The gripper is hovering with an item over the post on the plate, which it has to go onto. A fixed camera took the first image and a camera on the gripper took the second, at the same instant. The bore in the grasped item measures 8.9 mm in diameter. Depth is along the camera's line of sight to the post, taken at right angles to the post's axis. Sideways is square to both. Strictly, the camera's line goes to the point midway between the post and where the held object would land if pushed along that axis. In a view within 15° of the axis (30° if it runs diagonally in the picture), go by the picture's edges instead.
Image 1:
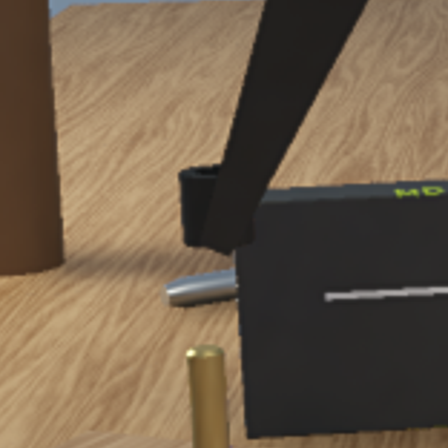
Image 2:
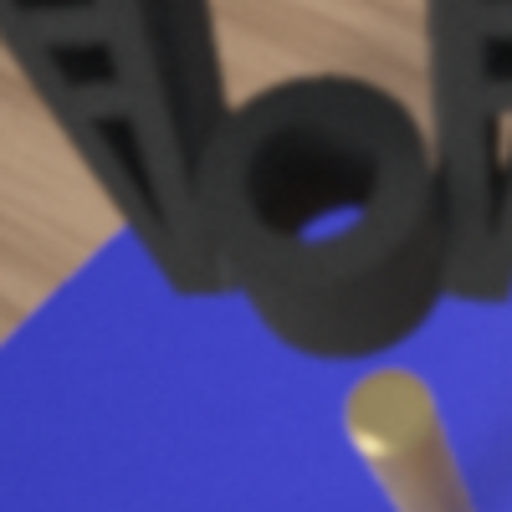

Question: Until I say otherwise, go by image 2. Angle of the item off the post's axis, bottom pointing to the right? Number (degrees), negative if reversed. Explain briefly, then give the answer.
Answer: Bottom at [347, 264]
10 mm back along its center line: [324, 208]
If it were straight, that would be at [324, 208]
The difference has a component of 0.0 px to the left
At about 14.8 px/mm, that's 0.0 / 14.8 = 0.0 mm
Its upper end leans asin(0.0 / 10) = 0° that way
So: 0
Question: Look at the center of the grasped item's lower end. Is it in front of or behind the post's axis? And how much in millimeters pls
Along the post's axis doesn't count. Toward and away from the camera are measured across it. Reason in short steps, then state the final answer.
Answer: Image 2: bottom at [347, 264], post at [387, 408]
Image 1: bottom at [219, 241], post at [205, 348]
Let g be the gap along the axis, d the offset away from image 2's camera, and s the offset to the right in image 2
s ≈ 1.9 mm
In image 2 it looks 11.0 mm out along the axis: 0.32 g + 0.95 d - 0.02 s = 11.0
In image 1 it looks 22.3 mm out along the axis: 0.97 g + 0.1 d - 0.22 s = 22.3
Solving: g = 23.0 mm, d = 3.9 mm
So: behind, 3.9 mm
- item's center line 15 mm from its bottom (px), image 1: [215, 171]
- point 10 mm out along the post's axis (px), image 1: [202, 302]
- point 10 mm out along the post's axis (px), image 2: [371, 374]
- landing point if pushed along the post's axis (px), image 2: [389, 361]
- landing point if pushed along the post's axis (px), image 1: [226, 347]
